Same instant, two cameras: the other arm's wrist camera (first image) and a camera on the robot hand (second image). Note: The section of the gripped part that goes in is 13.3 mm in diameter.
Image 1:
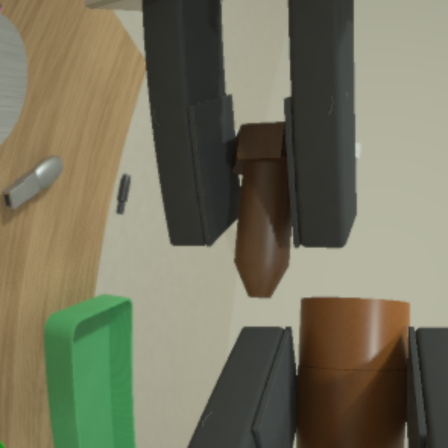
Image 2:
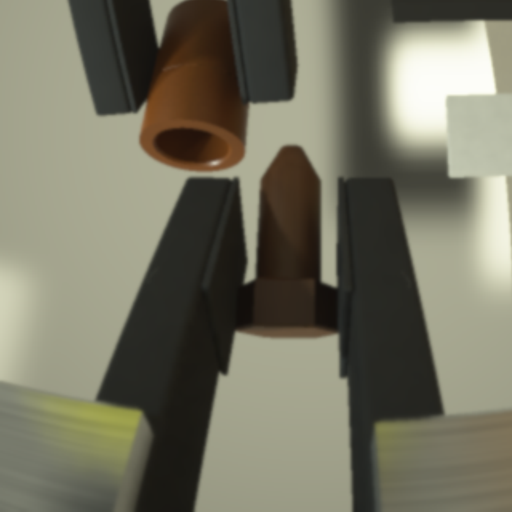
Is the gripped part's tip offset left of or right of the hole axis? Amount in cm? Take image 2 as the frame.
2.3 cm right
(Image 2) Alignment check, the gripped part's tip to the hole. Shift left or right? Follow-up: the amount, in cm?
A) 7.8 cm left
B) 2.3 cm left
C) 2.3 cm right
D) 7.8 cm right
B
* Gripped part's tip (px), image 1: (259, 297)
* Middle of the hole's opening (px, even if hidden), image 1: (355, 301)
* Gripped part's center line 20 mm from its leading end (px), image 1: (265, 214)
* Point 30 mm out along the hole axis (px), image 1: (361, 174)
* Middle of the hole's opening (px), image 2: (191, 148)
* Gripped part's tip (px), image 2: (291, 150)
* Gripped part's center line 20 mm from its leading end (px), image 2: (289, 235)
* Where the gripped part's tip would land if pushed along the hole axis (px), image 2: (291, 149)
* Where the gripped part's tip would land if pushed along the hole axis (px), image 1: (259, 298)
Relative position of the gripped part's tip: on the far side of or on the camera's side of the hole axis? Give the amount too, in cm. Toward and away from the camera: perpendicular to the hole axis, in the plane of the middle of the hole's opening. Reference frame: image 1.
0.6 cm to the far side
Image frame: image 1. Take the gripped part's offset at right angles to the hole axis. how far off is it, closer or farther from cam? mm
farther, 6 mm
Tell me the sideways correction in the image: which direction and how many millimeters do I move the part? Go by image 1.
Right, 22 mm
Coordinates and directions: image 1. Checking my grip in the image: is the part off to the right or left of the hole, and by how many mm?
Left, 22 mm
